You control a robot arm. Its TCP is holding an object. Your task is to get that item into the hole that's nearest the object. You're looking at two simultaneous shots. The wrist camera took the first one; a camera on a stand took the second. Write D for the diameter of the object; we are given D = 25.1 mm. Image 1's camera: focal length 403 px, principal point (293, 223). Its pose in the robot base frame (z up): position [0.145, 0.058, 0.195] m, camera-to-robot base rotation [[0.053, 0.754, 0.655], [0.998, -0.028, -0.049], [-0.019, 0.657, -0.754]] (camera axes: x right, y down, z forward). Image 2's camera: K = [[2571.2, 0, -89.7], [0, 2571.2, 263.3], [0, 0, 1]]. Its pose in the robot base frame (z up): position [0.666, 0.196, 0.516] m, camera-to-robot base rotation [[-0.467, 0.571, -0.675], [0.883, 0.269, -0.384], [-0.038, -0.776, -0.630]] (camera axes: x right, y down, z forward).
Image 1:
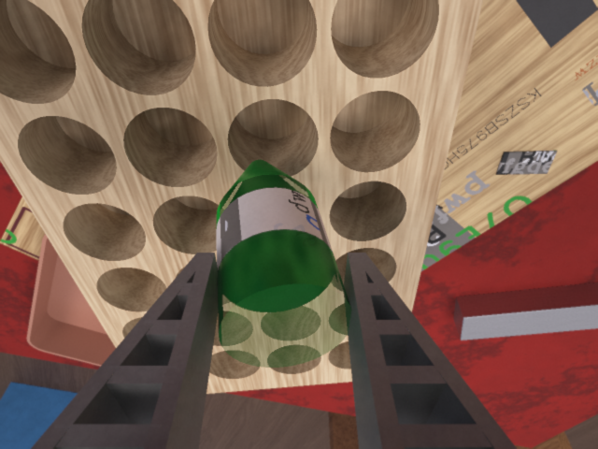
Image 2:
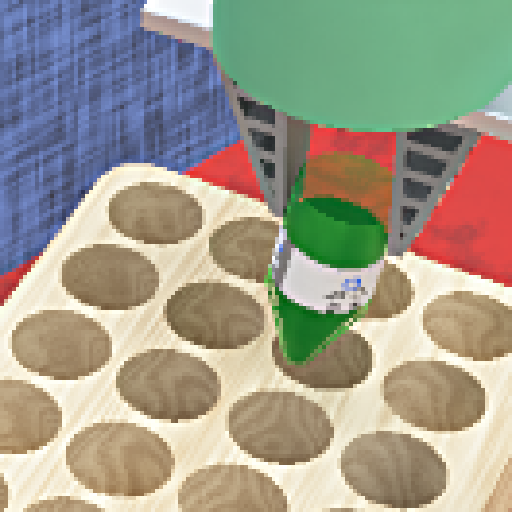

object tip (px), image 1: (259, 168)
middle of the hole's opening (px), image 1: (273, 142)
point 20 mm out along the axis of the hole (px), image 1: (275, 182)
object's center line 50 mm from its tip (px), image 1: (282, 304)
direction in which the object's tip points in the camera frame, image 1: [-0.16, -0.63, 0.76]
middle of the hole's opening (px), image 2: (323, 354)
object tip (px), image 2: (296, 357)
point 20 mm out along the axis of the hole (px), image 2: (334, 294)
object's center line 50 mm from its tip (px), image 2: (344, 207)
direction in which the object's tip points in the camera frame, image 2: [-0.12, 0.72, 0.68]
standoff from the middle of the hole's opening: 2.5 mm
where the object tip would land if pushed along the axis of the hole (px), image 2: (294, 364)
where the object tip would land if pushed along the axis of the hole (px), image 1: (259, 164)
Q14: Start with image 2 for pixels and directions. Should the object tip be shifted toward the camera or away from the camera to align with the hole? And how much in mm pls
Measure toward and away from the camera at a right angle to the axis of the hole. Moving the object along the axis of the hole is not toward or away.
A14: away, 5.5 mm
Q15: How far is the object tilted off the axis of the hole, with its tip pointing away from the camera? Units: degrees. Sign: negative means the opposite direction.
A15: 1
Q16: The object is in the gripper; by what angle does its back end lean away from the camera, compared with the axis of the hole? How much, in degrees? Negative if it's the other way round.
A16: -1
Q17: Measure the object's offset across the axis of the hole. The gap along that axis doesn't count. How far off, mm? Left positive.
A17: 6.3 mm
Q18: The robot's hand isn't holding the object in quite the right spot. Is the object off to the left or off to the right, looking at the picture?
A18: It's off to the left.
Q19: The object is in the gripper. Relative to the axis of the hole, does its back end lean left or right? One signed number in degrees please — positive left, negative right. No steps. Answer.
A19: -6
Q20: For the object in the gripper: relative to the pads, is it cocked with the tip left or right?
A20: left
